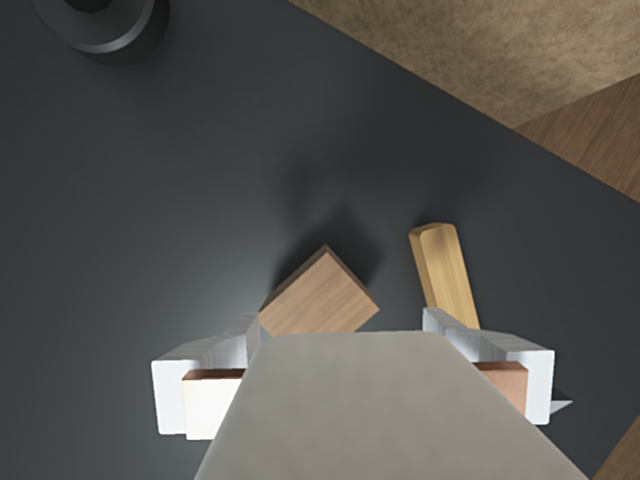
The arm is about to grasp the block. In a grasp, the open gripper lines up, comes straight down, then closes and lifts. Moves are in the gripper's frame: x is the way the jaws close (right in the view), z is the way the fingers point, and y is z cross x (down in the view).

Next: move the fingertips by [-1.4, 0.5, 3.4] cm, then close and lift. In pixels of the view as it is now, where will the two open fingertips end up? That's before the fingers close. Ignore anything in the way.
[251, 314] and [382, 311]

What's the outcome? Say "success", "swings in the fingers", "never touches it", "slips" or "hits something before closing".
success

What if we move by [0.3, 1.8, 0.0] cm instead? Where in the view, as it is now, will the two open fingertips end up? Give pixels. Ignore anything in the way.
[266, 361] and [427, 356]

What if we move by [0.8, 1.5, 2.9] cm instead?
[282, 331] and [415, 327]
